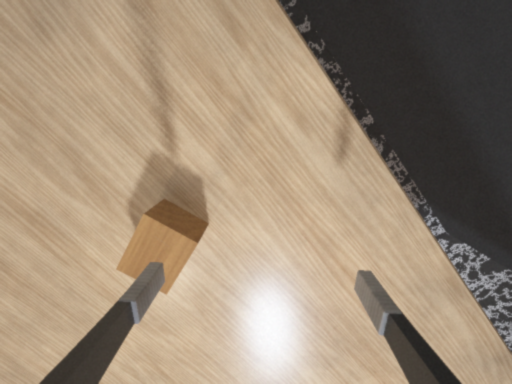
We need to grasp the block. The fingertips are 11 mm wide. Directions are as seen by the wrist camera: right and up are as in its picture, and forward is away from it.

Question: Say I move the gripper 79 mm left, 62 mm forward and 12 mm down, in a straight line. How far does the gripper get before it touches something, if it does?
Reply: About 42 mm

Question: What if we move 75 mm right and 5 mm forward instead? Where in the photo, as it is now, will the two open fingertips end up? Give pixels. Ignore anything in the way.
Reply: [295, 268] and [481, 276]

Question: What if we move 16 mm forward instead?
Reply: [174, 263] and [343, 269]
